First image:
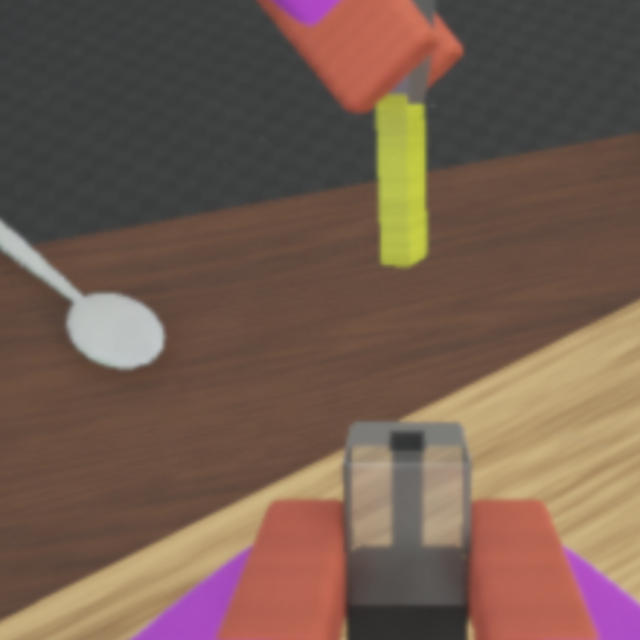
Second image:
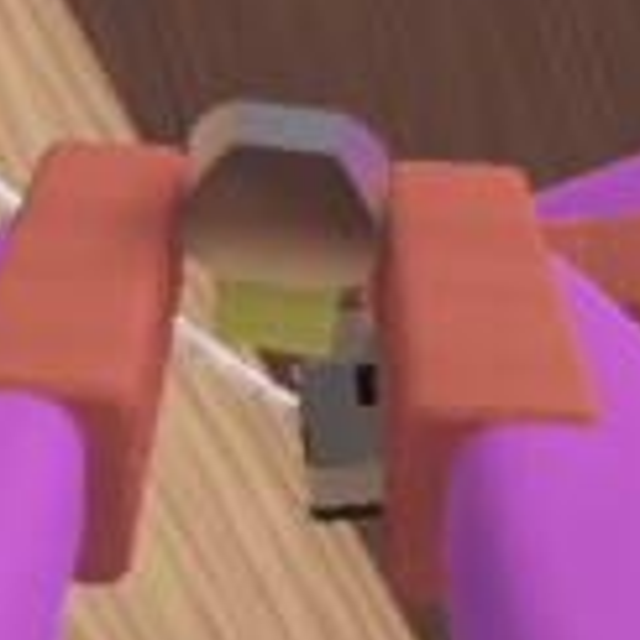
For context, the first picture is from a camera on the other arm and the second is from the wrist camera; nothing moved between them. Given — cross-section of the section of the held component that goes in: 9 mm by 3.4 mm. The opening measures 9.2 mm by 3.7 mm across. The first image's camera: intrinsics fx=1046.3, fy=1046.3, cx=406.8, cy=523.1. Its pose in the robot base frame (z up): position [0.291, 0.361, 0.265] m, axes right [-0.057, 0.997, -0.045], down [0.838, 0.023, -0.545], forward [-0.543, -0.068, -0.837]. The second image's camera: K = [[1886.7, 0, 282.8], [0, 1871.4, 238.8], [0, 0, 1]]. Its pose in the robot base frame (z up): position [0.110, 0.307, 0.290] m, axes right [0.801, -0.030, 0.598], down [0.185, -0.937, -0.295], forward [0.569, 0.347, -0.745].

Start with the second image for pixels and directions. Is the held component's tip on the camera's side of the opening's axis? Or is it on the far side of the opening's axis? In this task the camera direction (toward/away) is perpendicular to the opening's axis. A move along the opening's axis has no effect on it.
camera's side
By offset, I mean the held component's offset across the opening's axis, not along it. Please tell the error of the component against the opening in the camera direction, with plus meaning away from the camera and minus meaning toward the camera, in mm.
-1.8 mm
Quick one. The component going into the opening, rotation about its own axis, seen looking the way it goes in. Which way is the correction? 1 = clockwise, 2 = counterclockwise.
2
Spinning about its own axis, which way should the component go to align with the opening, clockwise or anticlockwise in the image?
It should go anticlockwise.
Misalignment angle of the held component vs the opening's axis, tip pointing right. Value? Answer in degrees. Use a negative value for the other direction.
-2.8
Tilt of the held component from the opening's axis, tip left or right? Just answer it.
left
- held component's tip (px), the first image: (404, 260)
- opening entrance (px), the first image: (407, 440)
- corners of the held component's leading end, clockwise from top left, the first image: (382, 265), (399, 256), (425, 256), (409, 265)
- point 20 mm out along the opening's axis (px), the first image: (407, 266)
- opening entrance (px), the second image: (408, 379)
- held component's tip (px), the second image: (275, 330)
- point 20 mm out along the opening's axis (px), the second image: (417, 310)
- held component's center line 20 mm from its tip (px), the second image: (280, 249)
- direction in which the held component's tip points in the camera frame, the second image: [-0.02, 0.33, 0.94]
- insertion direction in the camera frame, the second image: [0.03, 0.35, 0.94]
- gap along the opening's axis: 19.7 mm
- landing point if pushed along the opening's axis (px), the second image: (281, 396)
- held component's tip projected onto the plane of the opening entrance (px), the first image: (404, 418)
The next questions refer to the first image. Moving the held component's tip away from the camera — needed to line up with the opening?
no
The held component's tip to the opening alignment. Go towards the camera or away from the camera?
towards
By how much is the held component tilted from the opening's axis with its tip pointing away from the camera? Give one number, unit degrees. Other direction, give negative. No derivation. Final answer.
2.6
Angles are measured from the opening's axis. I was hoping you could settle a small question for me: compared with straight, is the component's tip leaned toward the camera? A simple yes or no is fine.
No
